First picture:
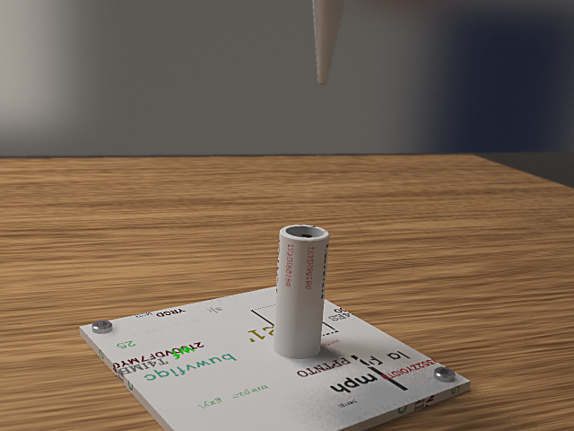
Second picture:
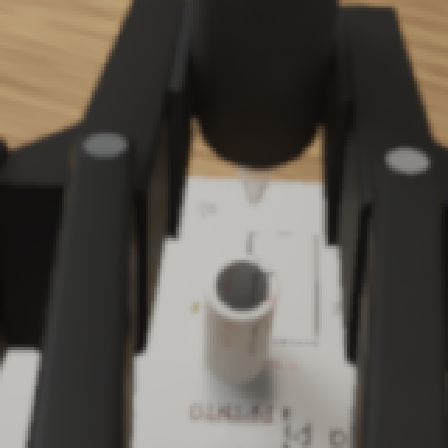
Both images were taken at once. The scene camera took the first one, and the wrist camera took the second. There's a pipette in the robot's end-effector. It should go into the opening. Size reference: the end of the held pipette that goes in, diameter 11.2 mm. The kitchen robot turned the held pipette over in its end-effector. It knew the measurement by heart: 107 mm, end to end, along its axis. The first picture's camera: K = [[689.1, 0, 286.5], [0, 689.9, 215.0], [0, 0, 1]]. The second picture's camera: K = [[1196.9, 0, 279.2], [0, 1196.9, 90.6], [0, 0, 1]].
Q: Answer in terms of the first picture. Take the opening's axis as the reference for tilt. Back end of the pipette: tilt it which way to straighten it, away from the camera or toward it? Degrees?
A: Away from the camera, 4°
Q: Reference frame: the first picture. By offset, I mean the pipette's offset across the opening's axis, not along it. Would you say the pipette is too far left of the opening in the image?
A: No
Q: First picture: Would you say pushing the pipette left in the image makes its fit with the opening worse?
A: No
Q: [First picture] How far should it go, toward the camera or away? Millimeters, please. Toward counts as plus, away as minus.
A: -2.6 mm
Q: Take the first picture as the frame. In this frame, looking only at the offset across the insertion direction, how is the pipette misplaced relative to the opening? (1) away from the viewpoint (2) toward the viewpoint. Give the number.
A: 2
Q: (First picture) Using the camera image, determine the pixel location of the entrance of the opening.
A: (304, 231)
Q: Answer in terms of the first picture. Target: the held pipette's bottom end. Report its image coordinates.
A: (322, 83)
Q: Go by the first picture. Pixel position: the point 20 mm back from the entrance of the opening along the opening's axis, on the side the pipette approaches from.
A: (309, 166)
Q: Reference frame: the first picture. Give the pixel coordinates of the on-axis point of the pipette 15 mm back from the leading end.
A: (326, 28)
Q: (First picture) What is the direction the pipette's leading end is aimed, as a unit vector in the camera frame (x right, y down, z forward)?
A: [-0.06, 0.94, 0.33]
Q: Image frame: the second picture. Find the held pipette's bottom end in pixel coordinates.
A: (254, 199)
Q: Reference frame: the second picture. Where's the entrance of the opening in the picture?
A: (242, 286)
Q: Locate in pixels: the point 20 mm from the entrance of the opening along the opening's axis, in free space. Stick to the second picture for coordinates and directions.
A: (247, 244)
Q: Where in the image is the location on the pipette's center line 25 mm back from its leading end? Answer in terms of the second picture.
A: (257, 132)
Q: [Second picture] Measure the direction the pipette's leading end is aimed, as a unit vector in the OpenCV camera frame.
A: [-0.04, 0.50, 0.86]
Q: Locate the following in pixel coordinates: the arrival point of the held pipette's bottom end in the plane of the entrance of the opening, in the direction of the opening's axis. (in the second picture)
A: (241, 300)
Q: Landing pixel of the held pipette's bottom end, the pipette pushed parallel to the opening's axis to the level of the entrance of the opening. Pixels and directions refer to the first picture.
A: (310, 234)
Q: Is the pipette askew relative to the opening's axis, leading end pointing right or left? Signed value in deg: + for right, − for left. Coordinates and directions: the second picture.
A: +2
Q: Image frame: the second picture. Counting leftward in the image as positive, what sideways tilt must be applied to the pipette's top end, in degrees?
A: -2°
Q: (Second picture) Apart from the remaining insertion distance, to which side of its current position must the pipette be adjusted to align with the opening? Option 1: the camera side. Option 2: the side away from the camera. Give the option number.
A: 2
